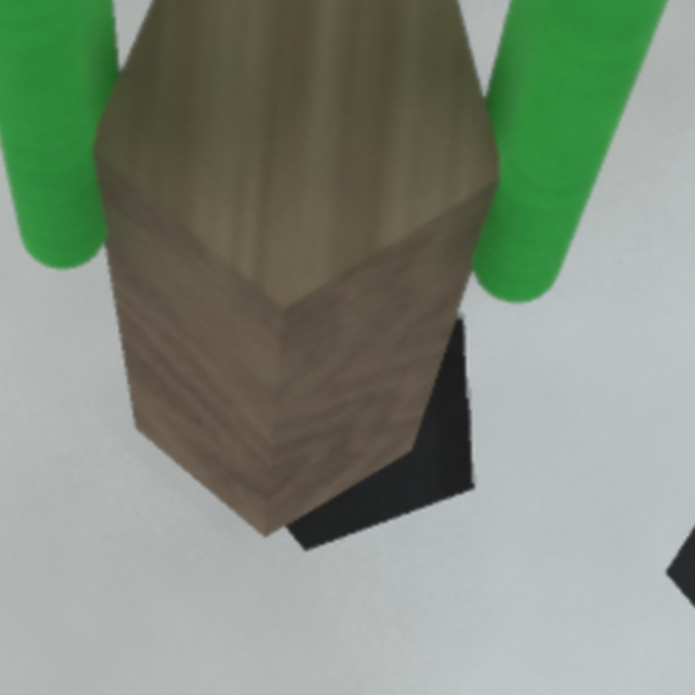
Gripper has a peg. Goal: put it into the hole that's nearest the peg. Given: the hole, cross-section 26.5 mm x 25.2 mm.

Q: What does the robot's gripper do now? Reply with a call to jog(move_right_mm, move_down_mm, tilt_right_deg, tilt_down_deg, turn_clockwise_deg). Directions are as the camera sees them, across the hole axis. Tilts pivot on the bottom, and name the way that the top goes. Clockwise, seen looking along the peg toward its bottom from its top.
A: jog(6.6, -4.0, 0, -3, 11)
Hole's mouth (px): [345, 406]
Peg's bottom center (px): [276, 395]
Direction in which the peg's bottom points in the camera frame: [0.04, 0.14, 0.99]
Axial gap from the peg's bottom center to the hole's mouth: 18.4 mm
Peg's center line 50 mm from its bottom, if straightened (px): [292, 194]
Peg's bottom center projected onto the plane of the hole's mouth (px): [272, 449]
